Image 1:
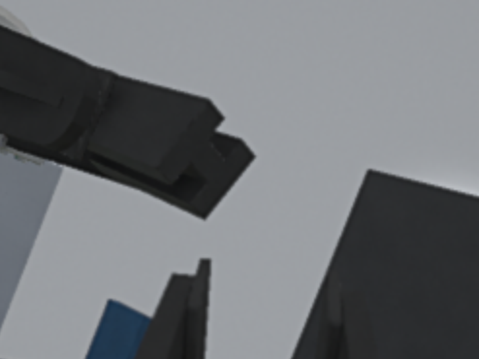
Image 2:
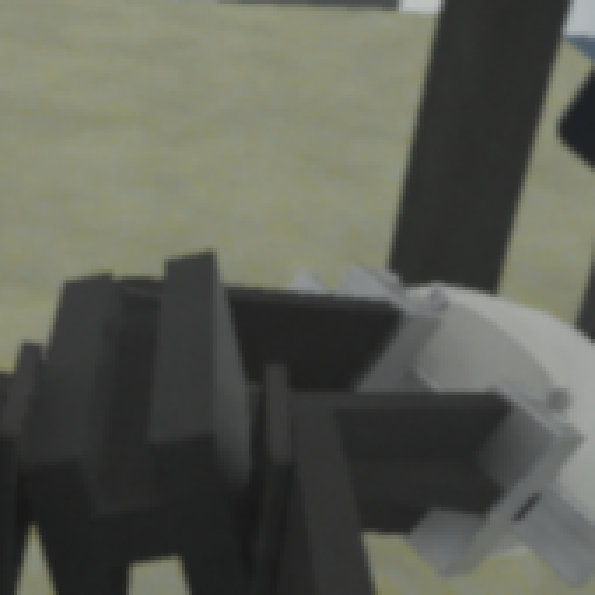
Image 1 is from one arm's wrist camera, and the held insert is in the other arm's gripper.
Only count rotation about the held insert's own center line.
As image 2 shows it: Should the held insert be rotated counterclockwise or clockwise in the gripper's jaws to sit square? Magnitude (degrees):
Clockwise, 18 degrees
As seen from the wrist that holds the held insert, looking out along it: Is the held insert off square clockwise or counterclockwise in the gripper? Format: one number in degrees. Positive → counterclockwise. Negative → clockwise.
18
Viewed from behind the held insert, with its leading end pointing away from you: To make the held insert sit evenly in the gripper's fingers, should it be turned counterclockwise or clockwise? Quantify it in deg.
Clockwise, 18 degrees
